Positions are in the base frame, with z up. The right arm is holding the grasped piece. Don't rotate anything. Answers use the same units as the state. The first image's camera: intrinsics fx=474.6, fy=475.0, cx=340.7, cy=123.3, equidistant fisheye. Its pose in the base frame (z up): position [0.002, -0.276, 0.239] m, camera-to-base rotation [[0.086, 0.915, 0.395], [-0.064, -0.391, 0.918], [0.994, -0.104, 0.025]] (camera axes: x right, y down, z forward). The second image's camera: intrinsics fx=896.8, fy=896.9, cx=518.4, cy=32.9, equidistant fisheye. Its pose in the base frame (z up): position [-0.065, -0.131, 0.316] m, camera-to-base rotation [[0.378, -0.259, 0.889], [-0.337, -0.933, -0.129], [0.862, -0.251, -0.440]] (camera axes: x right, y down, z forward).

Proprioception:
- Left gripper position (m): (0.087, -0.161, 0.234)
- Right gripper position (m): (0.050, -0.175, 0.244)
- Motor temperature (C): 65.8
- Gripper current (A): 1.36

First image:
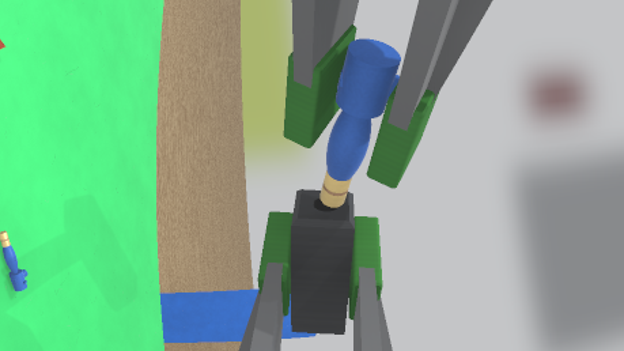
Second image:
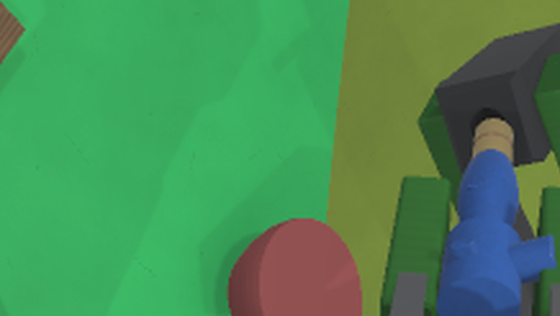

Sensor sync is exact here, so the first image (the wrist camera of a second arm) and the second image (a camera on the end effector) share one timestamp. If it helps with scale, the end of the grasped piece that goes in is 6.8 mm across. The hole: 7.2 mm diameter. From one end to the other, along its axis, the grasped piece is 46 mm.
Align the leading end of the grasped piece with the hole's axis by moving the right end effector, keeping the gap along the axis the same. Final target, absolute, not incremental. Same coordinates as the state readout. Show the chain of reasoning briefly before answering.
Now at (0.050, -0.175, 0.244)
Move by (0.000, 0.001, -0.001)
x: 0.050 + 0.000 = 0.050
y: -0.175 + 0.001 = -0.174
z: 0.244 - 0.001 = 0.243
So: (0.050, -0.174, 0.243)
